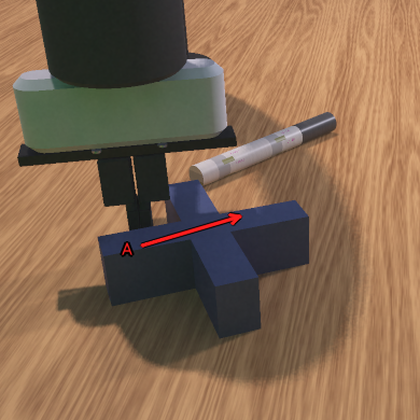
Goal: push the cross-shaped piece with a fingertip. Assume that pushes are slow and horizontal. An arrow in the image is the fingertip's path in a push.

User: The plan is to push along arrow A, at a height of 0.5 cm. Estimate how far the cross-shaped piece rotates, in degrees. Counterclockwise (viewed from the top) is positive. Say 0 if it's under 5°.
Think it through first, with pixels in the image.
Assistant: The push goes from (142, 245) to (239, 216).
In the image, it goes mostly right.
The center of mass is at (207, 250). Projected to the push's height, it's at (209, 267).
The push's line passes above the center of mass.
Pushing right, above the center of mass, turns it clockwise.
Answer: -45
